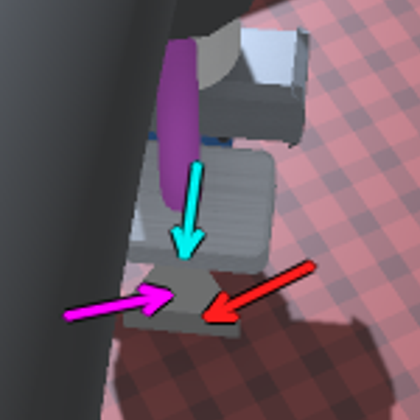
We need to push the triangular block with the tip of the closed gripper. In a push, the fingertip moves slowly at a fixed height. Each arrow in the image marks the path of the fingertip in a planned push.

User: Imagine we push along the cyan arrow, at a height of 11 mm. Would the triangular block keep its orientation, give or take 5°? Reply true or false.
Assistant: true
